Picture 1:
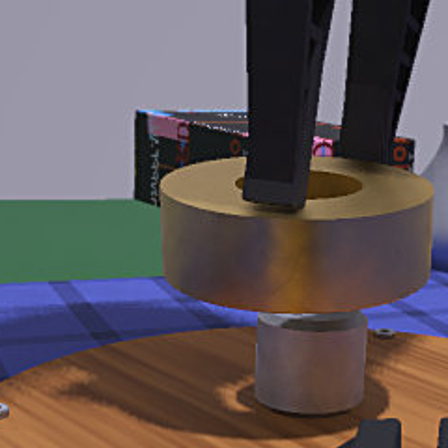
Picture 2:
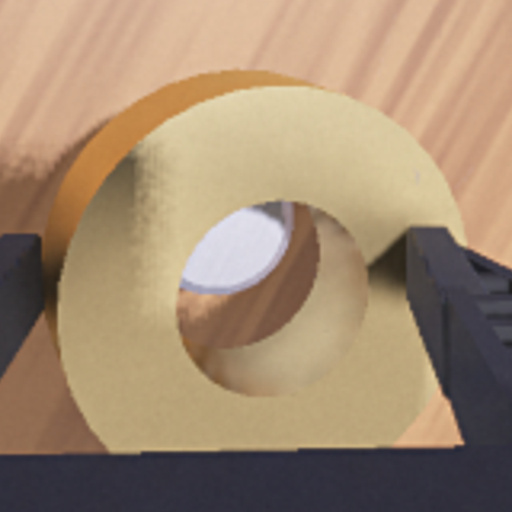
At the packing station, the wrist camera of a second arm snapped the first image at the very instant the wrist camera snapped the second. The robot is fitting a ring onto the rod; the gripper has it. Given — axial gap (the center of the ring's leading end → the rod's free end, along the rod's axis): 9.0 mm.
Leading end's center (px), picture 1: (299, 269)
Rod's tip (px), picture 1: (313, 308)
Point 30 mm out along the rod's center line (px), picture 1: (320, 179)
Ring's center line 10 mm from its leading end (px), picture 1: (299, 227)
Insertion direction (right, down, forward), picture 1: [-0.08, 0.97, 0.22]
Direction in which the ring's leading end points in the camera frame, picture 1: [-0.06, 0.95, 0.31]
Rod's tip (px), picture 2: (220, 223)
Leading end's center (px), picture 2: (235, 260)
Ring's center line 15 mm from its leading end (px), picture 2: (264, 289)
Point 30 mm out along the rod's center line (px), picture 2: (258, 277)
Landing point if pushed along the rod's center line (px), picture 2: (224, 245)
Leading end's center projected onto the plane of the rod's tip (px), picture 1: (297, 306)
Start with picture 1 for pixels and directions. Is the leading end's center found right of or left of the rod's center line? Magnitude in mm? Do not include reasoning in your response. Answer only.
3.7 mm left
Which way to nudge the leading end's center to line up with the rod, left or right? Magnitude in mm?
3.7 mm right
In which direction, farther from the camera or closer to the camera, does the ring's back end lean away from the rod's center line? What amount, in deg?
5.2° closer
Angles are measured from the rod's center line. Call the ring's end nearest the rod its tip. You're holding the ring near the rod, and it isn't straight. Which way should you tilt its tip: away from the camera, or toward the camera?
toward
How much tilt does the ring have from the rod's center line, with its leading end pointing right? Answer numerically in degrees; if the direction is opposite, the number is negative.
2.1
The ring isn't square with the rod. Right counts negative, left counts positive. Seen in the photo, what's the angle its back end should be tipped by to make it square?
-2.1°
